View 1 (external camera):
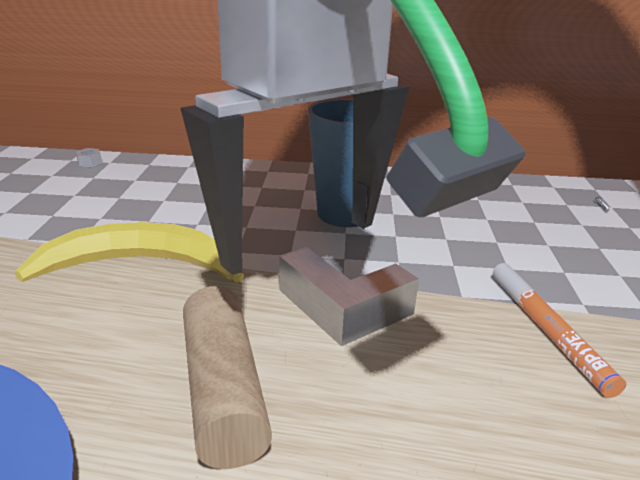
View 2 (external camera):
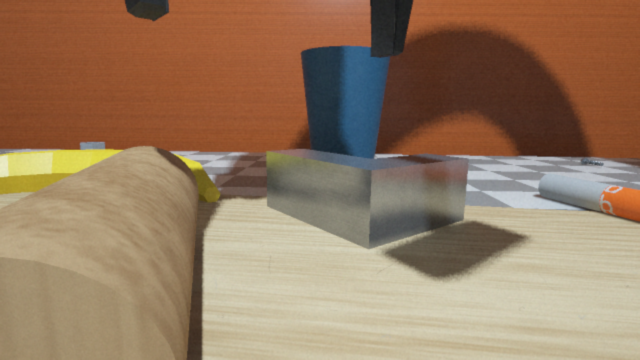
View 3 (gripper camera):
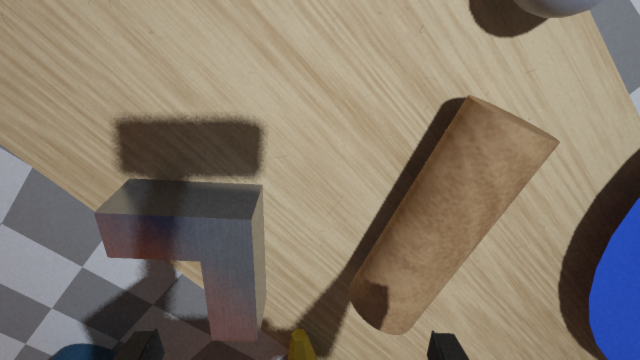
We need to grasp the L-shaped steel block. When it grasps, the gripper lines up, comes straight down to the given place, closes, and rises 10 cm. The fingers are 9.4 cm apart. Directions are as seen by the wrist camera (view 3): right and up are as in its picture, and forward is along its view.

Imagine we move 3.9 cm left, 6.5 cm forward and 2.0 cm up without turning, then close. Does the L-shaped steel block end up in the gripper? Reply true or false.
true
